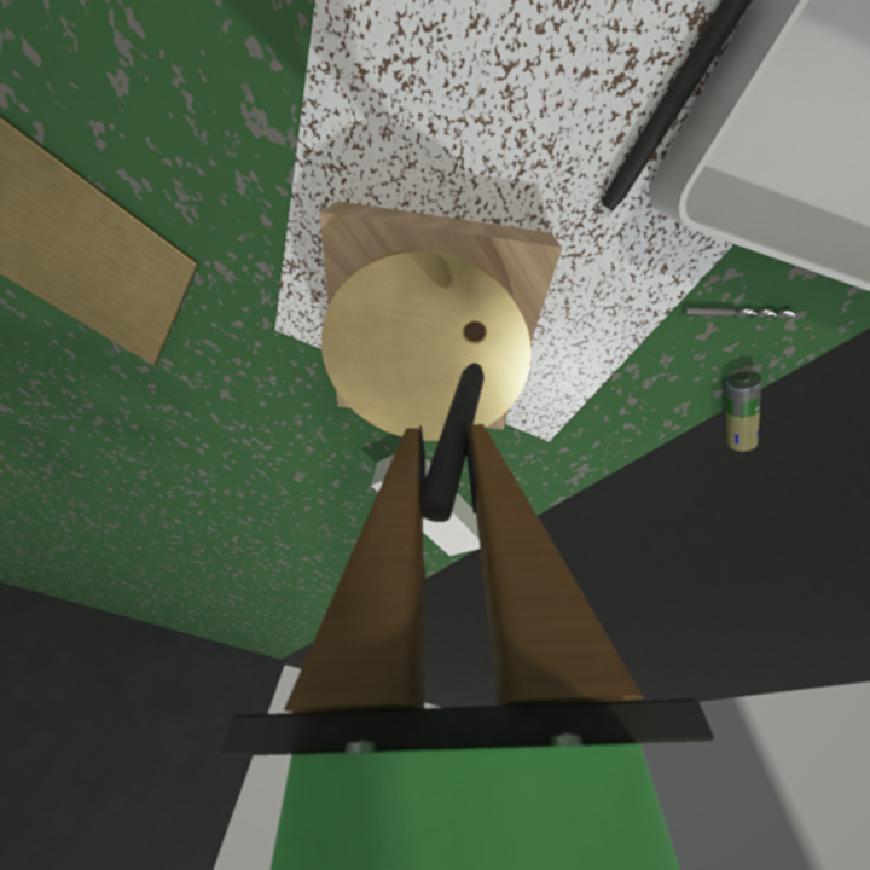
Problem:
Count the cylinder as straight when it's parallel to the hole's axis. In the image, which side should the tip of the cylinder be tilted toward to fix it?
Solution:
Left
